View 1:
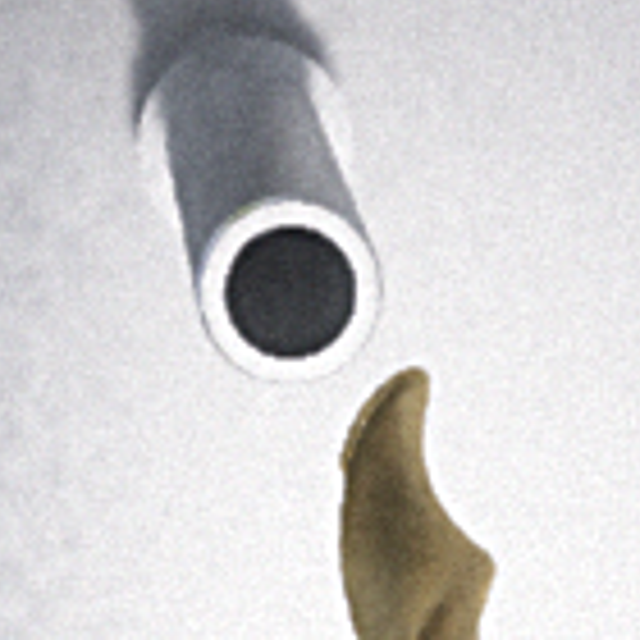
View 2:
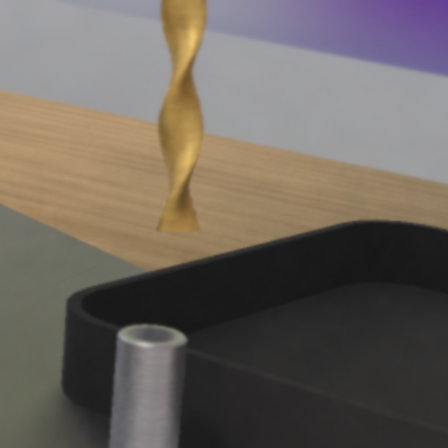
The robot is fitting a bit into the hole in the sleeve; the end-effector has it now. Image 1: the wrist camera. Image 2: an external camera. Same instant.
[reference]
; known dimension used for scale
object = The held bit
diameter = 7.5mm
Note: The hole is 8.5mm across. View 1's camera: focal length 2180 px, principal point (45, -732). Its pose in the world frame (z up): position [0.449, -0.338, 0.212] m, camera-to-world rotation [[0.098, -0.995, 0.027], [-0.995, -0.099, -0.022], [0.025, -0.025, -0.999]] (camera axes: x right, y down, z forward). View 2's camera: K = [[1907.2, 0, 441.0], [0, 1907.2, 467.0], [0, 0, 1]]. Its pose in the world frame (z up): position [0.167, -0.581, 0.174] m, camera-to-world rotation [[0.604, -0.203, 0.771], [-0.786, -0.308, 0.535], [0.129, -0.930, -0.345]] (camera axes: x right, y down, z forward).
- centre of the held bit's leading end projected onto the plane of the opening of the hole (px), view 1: (331, 272)
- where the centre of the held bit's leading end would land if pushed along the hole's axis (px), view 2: (168, 337)

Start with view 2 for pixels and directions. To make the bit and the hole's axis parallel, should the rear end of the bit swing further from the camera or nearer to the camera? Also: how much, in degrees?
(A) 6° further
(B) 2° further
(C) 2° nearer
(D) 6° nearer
C
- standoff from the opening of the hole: 18.7 mm
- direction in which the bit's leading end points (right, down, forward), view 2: [-0.07, 0.95, 0.31]

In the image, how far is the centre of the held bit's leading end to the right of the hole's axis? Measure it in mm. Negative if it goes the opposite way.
2.7

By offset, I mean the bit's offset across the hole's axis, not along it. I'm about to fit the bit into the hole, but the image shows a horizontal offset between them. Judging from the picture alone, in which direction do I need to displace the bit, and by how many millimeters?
Left, 2.7 mm.
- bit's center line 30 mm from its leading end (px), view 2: (182, 46)
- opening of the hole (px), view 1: (290, 292)
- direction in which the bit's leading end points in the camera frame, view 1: [0.04, 0.02, 1.00]
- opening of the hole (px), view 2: (152, 334)
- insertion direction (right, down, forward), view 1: [-0.02, 0.03, 1.00]
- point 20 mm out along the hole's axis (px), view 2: (161, 219)

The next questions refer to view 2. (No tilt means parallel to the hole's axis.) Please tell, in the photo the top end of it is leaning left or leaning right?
left

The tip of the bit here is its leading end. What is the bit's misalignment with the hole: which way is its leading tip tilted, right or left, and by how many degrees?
Right, 3 degrees
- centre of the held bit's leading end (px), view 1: (385, 424)
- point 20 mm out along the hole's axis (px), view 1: (342, 461)
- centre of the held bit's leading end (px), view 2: (177, 230)

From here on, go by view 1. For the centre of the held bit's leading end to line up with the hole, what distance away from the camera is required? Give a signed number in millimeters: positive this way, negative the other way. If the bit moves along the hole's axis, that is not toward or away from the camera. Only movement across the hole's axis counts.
0.4
